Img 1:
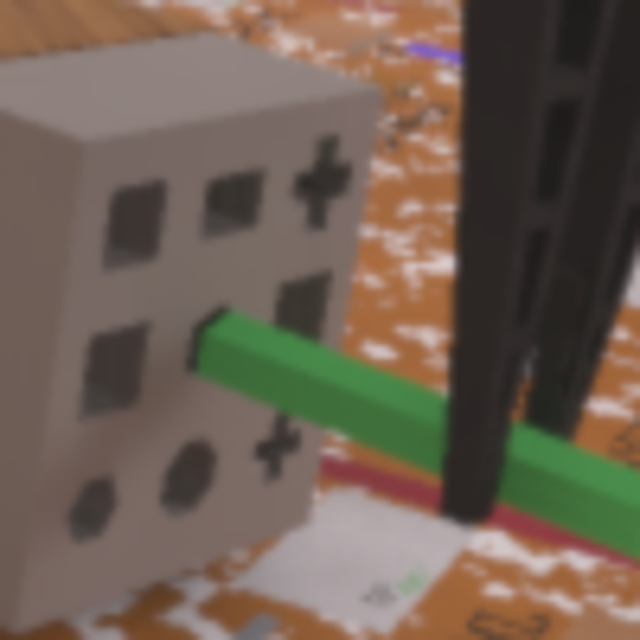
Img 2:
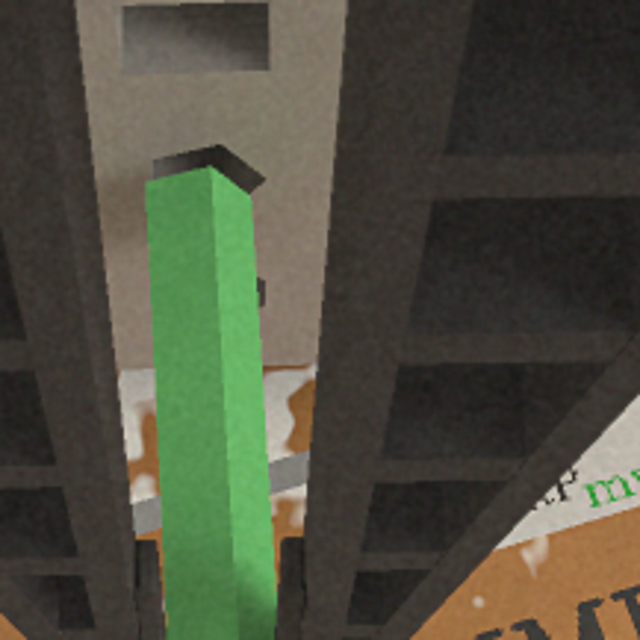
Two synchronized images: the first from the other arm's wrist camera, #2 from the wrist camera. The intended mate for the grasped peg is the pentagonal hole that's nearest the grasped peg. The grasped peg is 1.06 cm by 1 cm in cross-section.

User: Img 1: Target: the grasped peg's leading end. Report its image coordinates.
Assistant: (219, 347)

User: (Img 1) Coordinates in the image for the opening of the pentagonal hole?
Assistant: (211, 343)

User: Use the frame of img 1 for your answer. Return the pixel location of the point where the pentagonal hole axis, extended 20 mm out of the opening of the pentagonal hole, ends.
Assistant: (321, 391)

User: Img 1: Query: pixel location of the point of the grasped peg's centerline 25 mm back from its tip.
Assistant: (363, 406)

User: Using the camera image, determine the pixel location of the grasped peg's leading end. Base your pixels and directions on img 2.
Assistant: (193, 199)

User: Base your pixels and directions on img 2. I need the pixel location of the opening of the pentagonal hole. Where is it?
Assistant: (203, 181)

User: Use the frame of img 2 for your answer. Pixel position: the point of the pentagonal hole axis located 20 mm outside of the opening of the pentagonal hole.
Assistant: (205, 369)

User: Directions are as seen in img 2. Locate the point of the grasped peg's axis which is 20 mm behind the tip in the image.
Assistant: (203, 389)

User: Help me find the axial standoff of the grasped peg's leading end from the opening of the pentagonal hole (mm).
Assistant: 2.2

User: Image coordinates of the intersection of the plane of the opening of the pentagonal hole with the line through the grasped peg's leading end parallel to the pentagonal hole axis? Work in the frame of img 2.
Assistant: (193, 179)

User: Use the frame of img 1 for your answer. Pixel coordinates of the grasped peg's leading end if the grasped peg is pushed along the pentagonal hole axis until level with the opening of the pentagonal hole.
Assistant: (207, 342)

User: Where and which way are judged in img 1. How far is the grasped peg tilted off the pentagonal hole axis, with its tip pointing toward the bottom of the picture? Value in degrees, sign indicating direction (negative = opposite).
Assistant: 1

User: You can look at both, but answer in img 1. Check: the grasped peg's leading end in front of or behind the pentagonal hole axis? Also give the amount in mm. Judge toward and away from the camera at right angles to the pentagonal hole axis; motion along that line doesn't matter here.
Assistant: 1.0 mm in front

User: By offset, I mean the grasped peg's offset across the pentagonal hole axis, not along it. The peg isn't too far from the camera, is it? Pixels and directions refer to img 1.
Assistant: No, it isn't.

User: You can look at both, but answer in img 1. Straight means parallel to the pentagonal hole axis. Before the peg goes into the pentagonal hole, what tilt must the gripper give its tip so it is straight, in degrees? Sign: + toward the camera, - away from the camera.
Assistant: -2°
